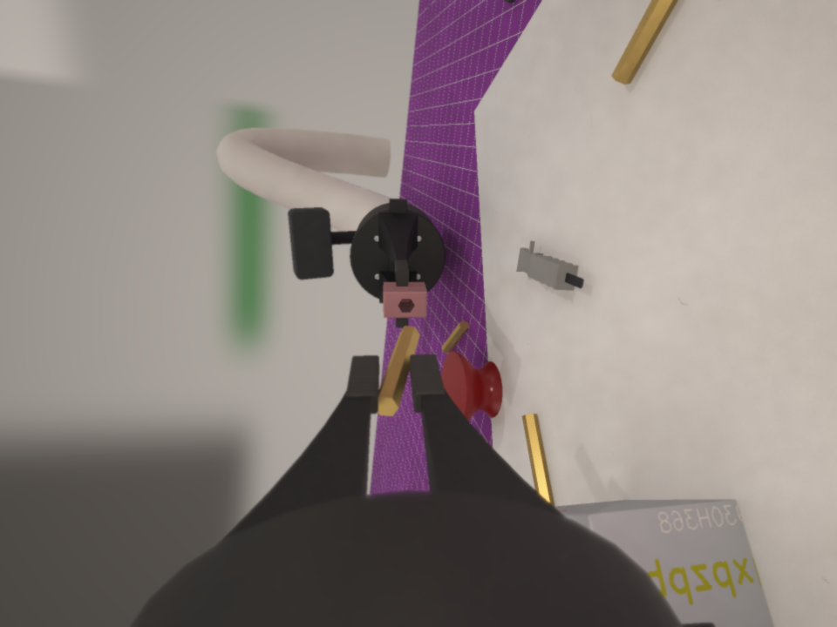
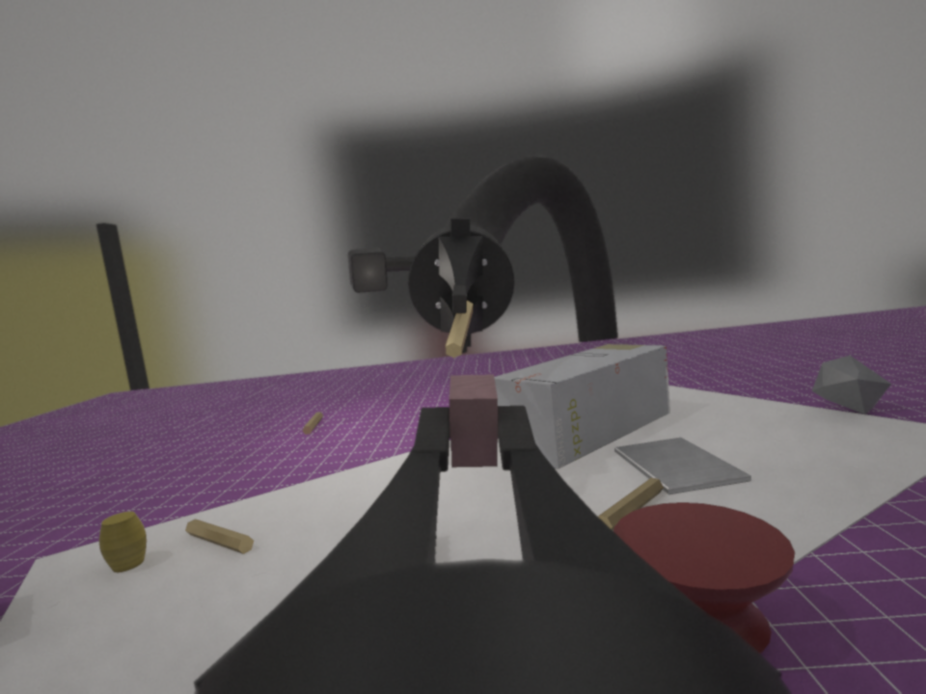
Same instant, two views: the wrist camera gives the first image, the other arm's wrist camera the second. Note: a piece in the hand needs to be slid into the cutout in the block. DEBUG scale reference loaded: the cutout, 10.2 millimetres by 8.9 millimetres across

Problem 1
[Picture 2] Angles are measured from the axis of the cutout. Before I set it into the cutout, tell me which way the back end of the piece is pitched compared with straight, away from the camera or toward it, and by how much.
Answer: Toward the camera by 12°

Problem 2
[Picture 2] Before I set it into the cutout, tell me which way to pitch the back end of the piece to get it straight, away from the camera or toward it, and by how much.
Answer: Away from the camera by 12°

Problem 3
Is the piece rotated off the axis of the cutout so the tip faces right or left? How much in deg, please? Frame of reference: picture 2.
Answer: 7 degrees left

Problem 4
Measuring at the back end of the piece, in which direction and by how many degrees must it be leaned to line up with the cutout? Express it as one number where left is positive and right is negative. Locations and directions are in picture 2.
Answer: +7°

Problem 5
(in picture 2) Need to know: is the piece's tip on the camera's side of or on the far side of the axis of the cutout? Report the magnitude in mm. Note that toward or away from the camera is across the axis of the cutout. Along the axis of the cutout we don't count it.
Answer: 0.8 mm to the camera's side

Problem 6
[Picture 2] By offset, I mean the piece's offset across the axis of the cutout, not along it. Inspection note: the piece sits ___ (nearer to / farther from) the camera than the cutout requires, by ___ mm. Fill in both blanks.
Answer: Nearer to, 0.8 mm

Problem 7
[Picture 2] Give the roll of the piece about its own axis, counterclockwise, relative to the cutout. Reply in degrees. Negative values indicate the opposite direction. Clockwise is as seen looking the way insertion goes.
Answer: 1

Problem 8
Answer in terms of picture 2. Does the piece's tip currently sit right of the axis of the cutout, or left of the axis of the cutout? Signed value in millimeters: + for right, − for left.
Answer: -9.0

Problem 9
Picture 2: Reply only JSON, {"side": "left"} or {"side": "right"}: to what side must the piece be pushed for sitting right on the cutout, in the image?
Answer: {"side": "right"}

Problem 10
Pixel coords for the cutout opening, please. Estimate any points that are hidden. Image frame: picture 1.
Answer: [406, 305]

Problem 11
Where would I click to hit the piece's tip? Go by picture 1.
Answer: [409, 333]

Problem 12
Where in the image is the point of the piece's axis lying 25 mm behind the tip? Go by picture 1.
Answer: [400, 363]

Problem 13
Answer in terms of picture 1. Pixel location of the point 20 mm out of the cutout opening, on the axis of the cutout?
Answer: [407, 316]

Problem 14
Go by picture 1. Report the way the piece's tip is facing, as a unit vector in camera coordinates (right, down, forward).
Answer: [0.14, -0.44, 0.89]

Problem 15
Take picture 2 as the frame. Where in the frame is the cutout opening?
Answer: [473, 407]

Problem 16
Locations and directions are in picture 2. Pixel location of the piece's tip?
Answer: [453, 350]

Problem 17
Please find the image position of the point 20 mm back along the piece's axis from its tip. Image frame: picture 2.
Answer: [458, 332]

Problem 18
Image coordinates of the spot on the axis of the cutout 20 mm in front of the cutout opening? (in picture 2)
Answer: [472, 387]

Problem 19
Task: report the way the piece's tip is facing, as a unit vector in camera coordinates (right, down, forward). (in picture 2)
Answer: [-0.13, 0.49, -0.86]

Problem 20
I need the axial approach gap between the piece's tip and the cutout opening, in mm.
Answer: 68.6

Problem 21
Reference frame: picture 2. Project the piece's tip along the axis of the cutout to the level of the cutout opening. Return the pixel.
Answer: [450, 405]

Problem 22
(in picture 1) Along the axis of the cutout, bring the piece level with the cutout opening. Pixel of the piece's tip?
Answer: [404, 291]
